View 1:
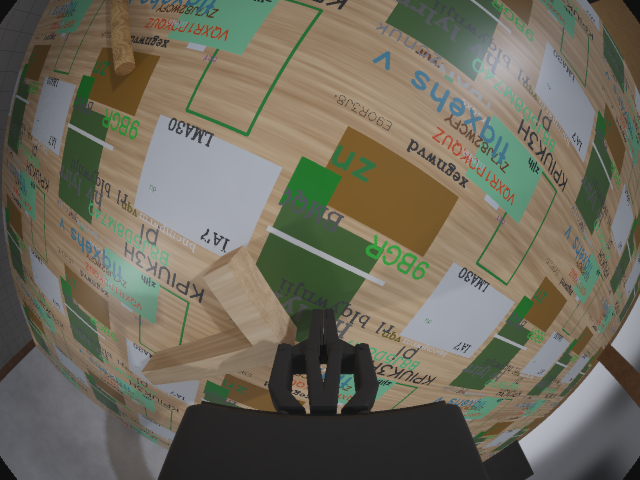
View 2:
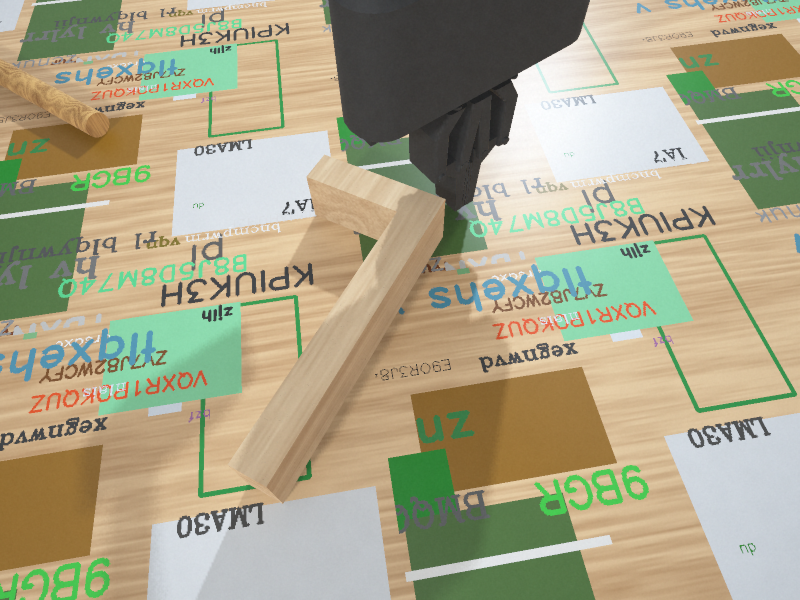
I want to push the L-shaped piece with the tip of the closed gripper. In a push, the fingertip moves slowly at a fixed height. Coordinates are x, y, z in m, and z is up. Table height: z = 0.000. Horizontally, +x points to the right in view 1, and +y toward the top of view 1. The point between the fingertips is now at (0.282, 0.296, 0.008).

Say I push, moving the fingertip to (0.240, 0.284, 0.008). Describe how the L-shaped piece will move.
It slides along with almost no turn.

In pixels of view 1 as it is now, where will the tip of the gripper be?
(267, 329)

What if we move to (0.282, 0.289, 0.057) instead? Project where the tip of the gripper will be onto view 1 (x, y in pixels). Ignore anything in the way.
(323, 379)

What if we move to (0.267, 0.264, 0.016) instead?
(303, 357)

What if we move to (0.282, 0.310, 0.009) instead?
(323, 304)

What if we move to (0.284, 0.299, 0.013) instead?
(327, 321)
